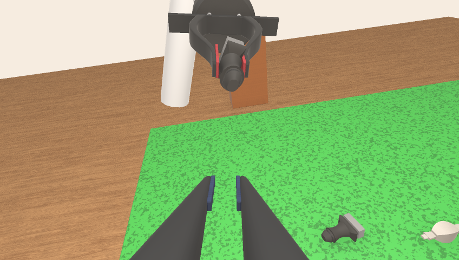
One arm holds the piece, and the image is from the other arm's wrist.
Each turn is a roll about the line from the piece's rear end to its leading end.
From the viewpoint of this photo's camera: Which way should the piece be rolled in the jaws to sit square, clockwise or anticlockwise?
Anticlockwise

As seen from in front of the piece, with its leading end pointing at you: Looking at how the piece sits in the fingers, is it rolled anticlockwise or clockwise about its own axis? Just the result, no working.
Clockwise
